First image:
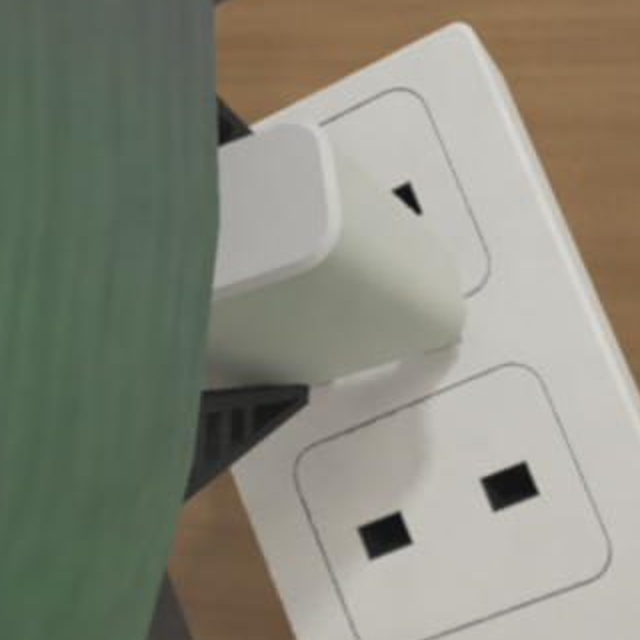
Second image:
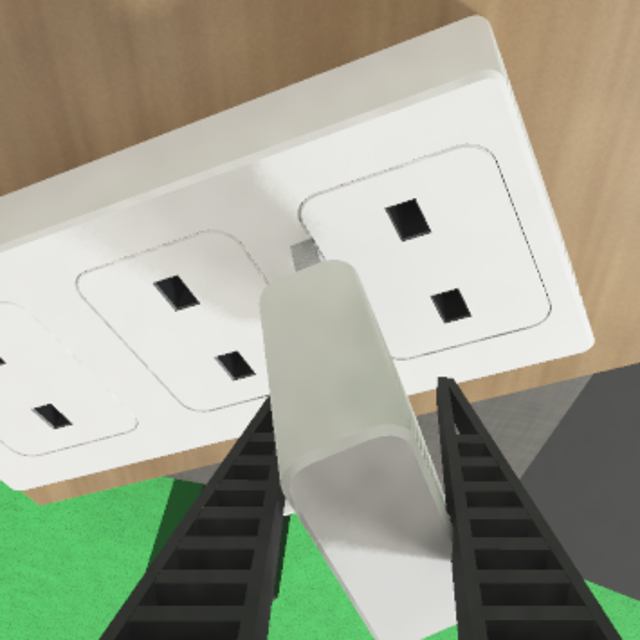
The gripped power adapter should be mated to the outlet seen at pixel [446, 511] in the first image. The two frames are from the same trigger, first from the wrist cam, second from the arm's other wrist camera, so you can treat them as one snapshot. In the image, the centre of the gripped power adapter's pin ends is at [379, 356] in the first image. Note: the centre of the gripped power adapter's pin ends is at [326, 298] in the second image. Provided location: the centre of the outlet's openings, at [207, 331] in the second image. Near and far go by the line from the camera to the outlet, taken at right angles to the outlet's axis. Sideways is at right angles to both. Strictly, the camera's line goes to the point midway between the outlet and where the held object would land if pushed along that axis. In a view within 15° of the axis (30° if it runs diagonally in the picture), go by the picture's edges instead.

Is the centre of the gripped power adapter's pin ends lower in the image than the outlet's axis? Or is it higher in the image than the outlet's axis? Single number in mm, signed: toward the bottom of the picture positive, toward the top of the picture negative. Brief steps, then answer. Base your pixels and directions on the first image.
Tip at [379, 356], outlet at [446, 511]
Gap along the axis ≈ 1.0 mm
Pushed straight in, it lands at [381, 355]
Its miss has a component of 167.9 px toward the top of the picture
Scale that way ≈ 6.34 px/mm
Offset = 167.9 / 6.34 = 26.5 mm
Final answer: -26.5
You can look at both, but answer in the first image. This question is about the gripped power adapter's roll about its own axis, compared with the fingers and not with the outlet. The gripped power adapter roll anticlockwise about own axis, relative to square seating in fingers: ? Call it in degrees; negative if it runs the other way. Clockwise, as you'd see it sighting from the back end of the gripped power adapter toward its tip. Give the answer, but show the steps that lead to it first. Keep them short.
Across its tip, its midline runs from [377, 344] to [381, 368]
Square in the fingers, that would run from [380, 343] to [377, 368]
So it's rolled about 18° anticlockwise
Final answer: 18
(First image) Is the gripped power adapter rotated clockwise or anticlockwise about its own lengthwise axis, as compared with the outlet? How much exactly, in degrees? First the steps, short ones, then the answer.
Across its tip, its midline runs from [377, 344] to [381, 368]
Matched to the outlet, that would run from [375, 344] to [382, 367]
So it's rolled about 7° clockwise
Final answer: Clockwise, 7°
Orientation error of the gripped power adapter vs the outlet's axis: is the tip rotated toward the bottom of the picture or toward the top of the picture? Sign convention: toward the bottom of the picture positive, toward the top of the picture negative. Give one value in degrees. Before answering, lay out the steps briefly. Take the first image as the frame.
Tip at [379, 356]
30 mm back along its center line: [267, 307]
If it were straight, that would be at [287, 374]
The difference has a component of 69.9 px toward the top of the picture
At about 8.23 px/mm, that's 69.9 / 8.23 = 8.5 mm
Its back end leans asin(8.5 / 30) = 16° that way, so its tip points toward the bottom of the picture
Final answer: 16
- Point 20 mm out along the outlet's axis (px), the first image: [404, 553]
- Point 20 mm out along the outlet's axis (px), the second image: [178, 416]
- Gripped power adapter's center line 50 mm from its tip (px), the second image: [390, 540]
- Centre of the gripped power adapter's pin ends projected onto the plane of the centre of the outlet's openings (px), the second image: [327, 295]
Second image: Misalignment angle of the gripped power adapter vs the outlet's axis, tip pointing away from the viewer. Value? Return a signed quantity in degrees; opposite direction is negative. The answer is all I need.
10
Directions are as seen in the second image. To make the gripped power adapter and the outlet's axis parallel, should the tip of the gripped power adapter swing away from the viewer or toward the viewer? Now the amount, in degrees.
Toward, 10°
